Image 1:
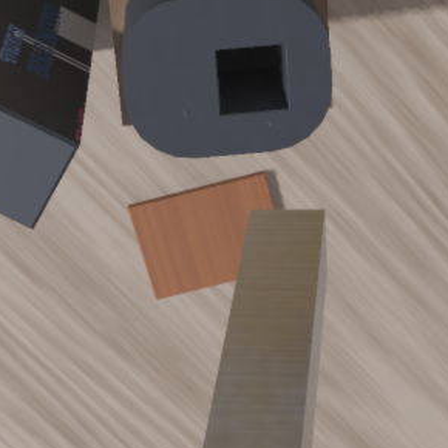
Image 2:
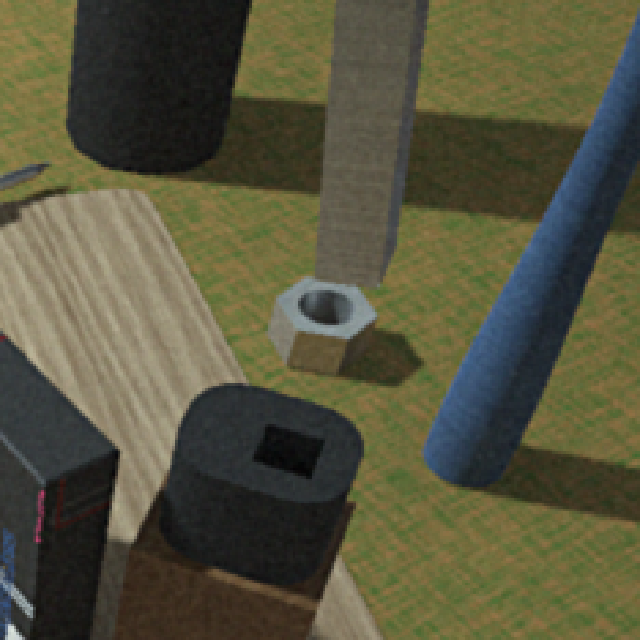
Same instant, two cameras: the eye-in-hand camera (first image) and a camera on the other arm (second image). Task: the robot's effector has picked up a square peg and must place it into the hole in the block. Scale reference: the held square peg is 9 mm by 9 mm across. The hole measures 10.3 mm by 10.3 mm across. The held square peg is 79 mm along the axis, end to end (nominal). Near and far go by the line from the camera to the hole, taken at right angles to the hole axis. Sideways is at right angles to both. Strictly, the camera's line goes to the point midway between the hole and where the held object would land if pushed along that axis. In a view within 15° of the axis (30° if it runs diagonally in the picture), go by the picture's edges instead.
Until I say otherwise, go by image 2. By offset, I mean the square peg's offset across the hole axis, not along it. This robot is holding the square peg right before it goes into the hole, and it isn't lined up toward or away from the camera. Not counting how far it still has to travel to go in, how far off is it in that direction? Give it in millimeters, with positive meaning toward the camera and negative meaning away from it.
+6.4 mm

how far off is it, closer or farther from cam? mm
closer, 6.4 mm

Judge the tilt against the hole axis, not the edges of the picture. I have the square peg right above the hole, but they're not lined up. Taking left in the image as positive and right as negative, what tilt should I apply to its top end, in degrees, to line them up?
-10°

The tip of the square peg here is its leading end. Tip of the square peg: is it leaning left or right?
Right.
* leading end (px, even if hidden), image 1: [289, 239]
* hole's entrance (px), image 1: [252, 80]
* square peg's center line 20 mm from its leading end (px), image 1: [276, 328]
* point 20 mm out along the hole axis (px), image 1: [262, 127]
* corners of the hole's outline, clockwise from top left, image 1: [215, 50], [285, 44], [289, 109], [221, 115]
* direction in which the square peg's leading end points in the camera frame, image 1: [0.16, -0.40, 0.90]
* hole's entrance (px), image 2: [289, 450]
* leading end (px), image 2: [354, 268]
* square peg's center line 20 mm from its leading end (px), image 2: [368, 140]
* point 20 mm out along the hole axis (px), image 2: [318, 360]
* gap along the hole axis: 42.2 mm
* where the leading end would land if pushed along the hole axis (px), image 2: [287, 476]
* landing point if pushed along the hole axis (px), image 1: [264, 118]

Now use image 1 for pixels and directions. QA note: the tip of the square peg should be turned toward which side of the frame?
Left
